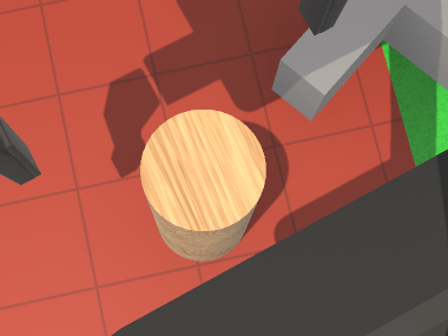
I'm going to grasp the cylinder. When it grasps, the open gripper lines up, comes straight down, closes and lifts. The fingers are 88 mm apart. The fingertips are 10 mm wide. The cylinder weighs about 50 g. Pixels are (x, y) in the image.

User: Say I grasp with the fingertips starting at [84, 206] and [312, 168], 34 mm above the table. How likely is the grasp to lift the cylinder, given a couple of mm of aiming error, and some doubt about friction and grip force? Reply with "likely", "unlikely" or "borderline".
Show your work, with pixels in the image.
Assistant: Way in: clear.
The fingers overlap it by 34 mm from their tips.
Width at the pads: 39 mm
Once gripped, the pads press on it head-on.
Weight: about 50 g
Center of mass: [202, 196], 4 mm horizontally from the middle of where it's gripped
The pads can hold that.
Answer: likely
